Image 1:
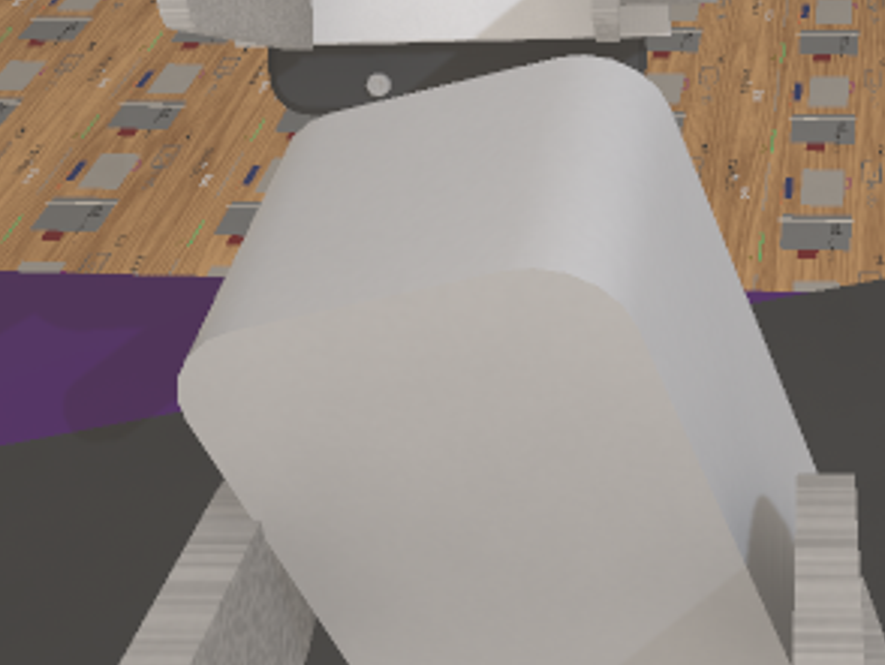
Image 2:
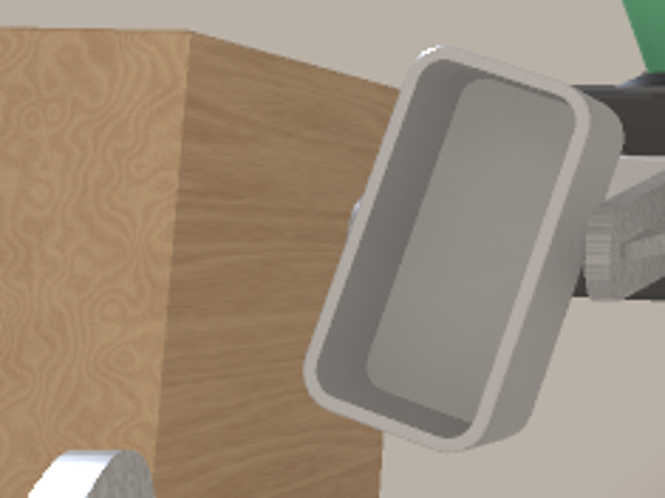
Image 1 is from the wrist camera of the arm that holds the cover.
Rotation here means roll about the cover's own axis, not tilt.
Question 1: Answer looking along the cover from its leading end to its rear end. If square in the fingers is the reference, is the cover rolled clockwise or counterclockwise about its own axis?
clockwise

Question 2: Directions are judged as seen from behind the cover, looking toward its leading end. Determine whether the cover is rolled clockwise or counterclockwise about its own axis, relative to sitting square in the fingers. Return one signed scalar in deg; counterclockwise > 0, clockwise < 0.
16

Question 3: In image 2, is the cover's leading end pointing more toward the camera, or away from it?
toward
